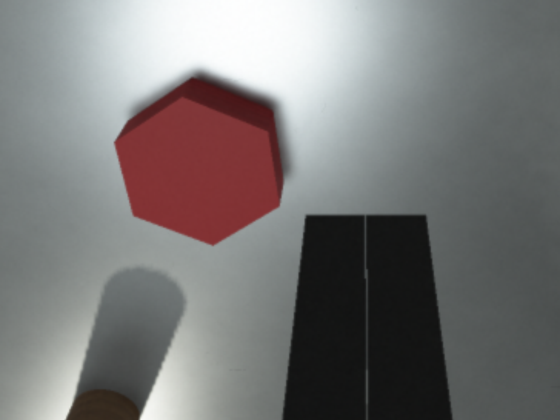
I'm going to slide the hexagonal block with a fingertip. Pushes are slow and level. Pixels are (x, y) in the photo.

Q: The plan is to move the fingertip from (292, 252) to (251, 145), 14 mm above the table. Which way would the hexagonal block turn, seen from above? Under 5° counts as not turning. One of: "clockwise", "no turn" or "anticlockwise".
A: anticlockwise
